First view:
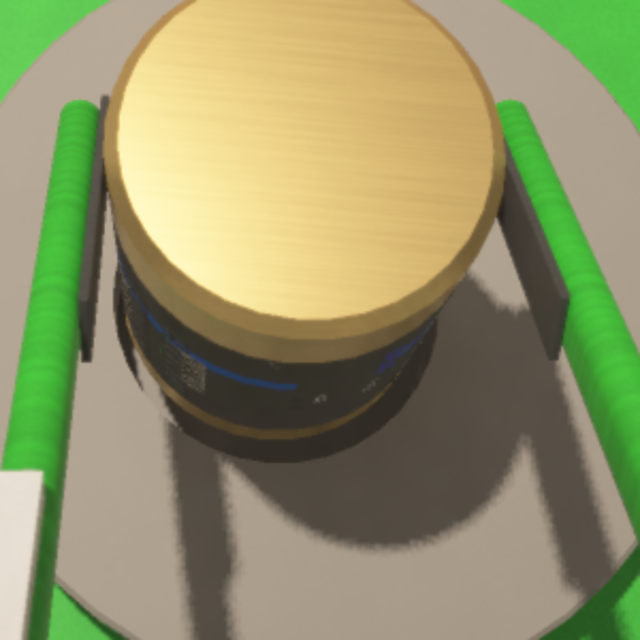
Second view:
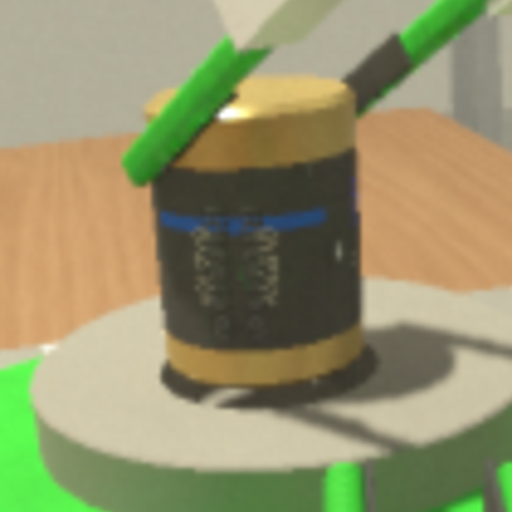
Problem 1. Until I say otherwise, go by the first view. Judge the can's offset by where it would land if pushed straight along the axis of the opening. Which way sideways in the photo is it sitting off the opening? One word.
left
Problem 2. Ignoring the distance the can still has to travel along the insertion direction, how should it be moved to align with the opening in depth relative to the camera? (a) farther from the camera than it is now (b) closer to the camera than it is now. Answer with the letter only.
a
